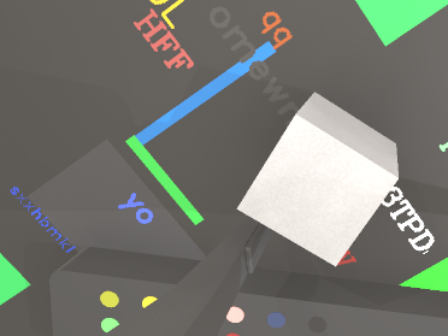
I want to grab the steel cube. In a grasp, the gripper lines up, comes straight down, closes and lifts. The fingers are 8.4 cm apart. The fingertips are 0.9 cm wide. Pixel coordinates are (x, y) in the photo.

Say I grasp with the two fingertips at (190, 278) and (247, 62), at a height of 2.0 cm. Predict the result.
The fingers miss it, and close on air.
